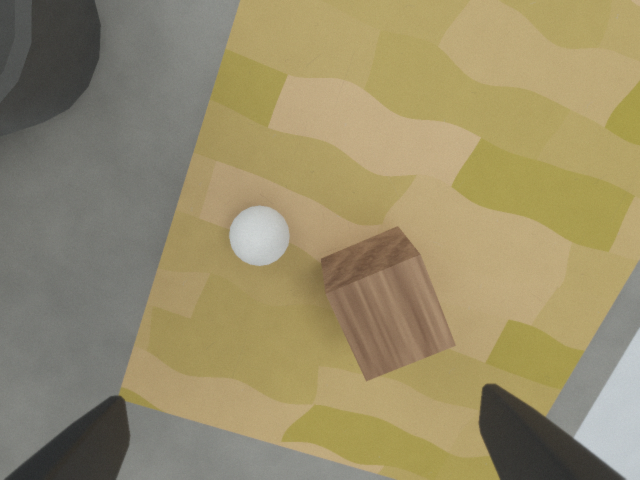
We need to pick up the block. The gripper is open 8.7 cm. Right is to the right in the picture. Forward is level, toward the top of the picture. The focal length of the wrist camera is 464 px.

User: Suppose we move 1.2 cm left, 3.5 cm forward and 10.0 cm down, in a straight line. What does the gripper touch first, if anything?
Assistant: Nothing

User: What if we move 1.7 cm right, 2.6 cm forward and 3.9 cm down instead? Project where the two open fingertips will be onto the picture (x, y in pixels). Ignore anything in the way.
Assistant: [218, 265] and [495, 258]

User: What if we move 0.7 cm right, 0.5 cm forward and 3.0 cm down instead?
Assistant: [185, 337] and [469, 329]

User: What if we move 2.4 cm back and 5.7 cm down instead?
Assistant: [188, 373] and [419, 366]
